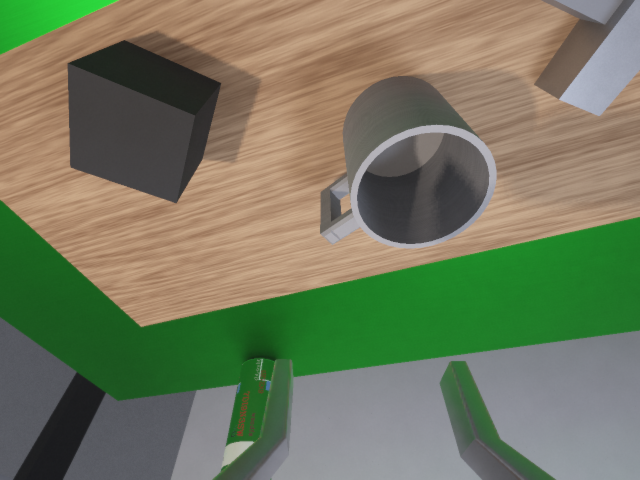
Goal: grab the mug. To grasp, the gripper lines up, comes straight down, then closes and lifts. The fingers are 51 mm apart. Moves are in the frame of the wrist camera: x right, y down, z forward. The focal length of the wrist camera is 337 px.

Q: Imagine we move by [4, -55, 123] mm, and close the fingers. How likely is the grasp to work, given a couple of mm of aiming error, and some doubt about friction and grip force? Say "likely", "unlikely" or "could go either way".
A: unlikely
